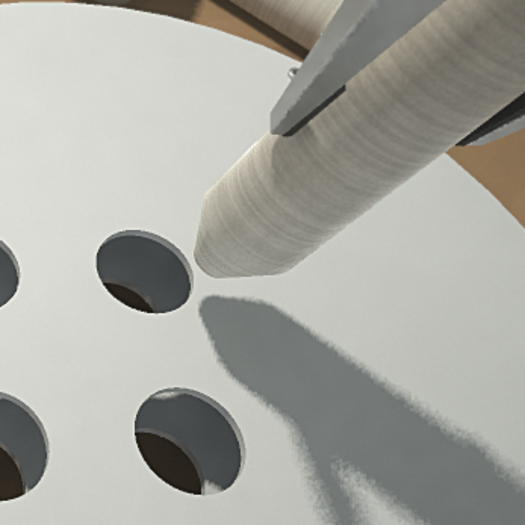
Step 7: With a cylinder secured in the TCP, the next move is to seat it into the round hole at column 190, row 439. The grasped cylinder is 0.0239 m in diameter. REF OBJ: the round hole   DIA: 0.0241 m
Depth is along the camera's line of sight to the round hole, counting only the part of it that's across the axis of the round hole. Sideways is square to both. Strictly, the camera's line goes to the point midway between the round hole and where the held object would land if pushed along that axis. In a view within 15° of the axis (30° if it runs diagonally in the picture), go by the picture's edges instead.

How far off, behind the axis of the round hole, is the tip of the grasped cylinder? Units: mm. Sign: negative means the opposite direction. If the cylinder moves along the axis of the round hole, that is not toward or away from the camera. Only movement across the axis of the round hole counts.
34

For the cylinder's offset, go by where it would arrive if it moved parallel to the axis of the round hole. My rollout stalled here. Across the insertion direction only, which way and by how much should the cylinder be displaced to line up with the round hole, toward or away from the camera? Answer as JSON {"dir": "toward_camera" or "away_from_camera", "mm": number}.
{"dir": "toward_camera", "mm": 34}

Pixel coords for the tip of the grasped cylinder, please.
(211, 260)

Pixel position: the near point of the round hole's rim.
(160, 478)

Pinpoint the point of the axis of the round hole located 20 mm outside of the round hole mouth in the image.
(228, 398)

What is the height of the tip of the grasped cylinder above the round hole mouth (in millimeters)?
12 mm

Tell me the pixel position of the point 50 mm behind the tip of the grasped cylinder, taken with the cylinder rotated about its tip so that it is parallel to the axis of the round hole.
(321, 105)

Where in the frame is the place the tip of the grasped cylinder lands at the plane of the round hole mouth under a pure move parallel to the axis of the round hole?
(192, 288)
